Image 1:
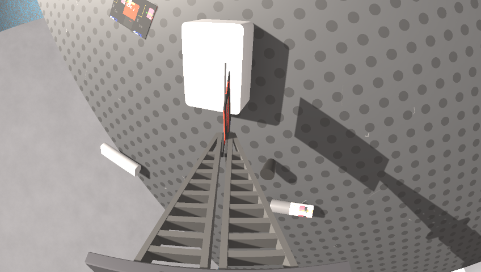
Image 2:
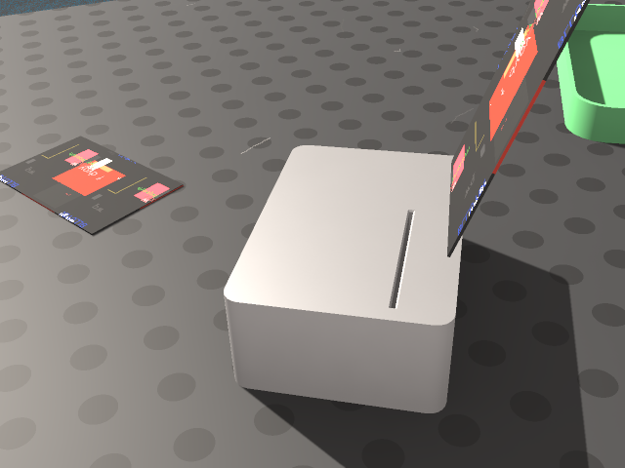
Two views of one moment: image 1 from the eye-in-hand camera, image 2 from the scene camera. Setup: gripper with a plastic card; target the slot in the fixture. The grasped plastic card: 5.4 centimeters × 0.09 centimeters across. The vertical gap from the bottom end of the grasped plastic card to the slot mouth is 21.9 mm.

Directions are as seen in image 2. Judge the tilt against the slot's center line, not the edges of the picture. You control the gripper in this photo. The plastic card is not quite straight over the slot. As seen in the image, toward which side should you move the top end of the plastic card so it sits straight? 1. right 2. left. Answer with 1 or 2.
2

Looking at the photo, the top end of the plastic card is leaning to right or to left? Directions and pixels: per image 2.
right

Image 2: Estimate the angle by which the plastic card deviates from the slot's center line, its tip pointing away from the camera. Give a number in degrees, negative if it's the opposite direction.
1

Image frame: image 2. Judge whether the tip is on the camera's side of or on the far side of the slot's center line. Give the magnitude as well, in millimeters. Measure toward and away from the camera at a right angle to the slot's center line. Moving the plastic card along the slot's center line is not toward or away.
Camera's side, 1.9 mm

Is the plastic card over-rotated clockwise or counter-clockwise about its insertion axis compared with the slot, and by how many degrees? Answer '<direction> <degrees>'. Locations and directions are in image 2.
counter-clockwise 2
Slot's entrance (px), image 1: (225, 86)
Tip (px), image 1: (229, 96)
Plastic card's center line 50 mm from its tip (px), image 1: (227, 120)
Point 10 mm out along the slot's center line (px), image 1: (221, 89)
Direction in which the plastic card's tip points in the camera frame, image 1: [0.00, -0.55, 0.84]
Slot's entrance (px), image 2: (403, 254)
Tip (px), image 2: (450, 205)
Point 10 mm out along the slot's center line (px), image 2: (404, 230)
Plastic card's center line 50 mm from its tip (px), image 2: (523, 64)
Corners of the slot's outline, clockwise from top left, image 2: (409, 212), (413, 212), (395, 305), (391, 304)
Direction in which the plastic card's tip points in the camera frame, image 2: [-0.28, 0.74, 0.60]
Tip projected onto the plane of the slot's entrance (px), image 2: (445, 260)
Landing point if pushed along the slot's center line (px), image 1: (236, 89)
